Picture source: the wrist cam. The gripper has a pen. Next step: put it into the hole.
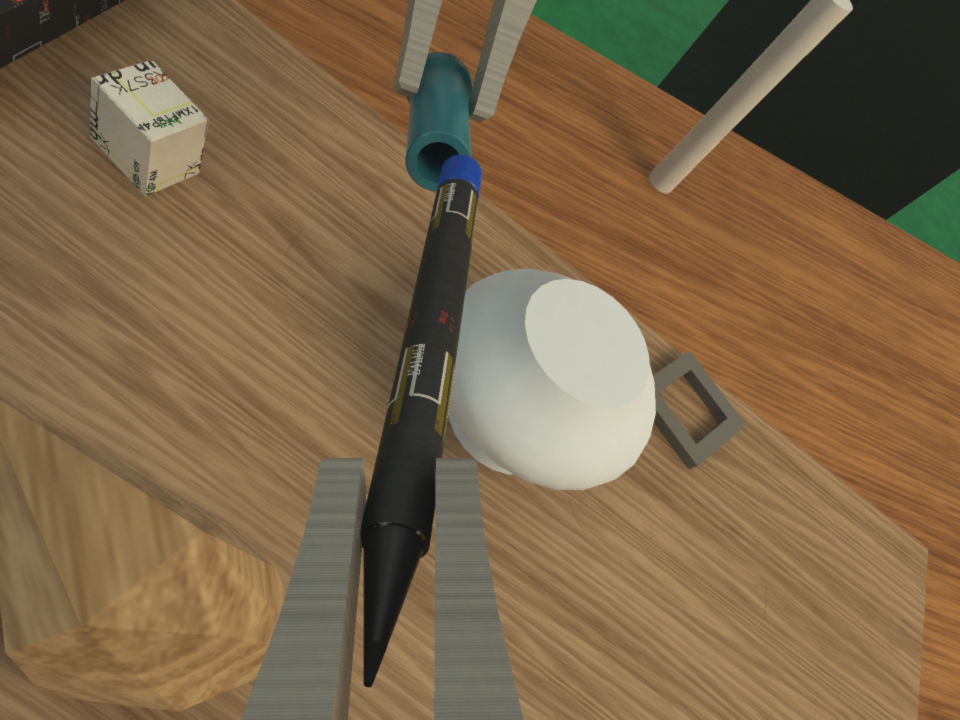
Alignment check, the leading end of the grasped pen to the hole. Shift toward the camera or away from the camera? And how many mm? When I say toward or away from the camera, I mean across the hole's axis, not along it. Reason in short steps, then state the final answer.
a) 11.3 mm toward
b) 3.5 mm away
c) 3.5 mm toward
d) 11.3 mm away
Leading end at (461, 171), hole at (438, 163)
Gap along the axis ≈ 10.9 mm
Pushed straight in, it lands at (461, 150)
Its miss has a component of 12.7 px toward the camera
Scale that way ≈ 3.66 px/mm
Offset = 12.7 / 3.66 = 3.5 mm
Answer: b
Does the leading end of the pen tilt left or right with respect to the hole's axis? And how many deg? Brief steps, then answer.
Leading end at (461, 171)
50 mm back along its center line: (438, 300)
If it were straight, that would be at (467, 301)
The difference has a component of 29.2 px left
At about 5.27 px/mm, that's 29.2 / 5.27 = 5.5 mm
Its tail end leans asin(5.5 / 50) = 6° that way, so its leading end points right
Answer: Right, 6 degrees
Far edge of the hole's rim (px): (439, 183)
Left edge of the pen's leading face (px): (445, 170)
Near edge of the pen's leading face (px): (461, 156)
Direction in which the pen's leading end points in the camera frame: [0.08, -0.68, 0.73]
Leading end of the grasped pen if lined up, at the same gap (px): (438, 184)
